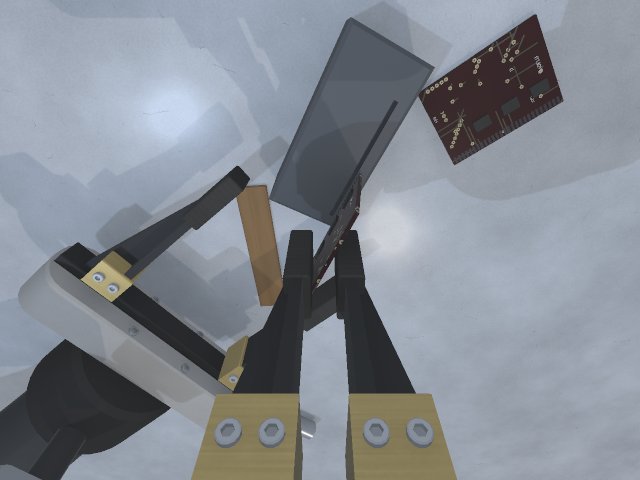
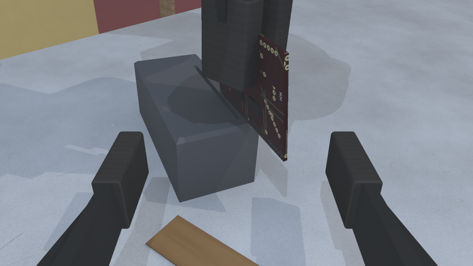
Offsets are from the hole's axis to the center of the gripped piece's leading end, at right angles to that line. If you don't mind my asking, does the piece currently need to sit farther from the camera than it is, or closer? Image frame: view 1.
closer
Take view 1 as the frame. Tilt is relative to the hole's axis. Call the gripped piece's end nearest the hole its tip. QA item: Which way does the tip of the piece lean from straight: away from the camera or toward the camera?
The tip leans 5° away from the camera.
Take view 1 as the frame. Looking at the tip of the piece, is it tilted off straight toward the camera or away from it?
Away
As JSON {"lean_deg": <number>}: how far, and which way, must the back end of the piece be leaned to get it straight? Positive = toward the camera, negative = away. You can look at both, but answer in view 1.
{"lean_deg": -5}
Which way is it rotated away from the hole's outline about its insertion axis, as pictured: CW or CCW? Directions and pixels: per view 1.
CCW
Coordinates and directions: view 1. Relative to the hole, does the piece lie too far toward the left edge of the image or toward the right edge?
It lies too far toward the left edge.
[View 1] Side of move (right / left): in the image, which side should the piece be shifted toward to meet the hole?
Right
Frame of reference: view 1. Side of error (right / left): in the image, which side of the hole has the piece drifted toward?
Left
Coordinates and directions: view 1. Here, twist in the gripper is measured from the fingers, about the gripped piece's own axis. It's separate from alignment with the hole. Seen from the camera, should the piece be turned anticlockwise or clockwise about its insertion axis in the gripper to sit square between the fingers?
Anticlockwise
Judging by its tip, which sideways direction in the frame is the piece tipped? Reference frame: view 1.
Right
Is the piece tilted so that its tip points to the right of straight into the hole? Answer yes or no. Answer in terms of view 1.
yes
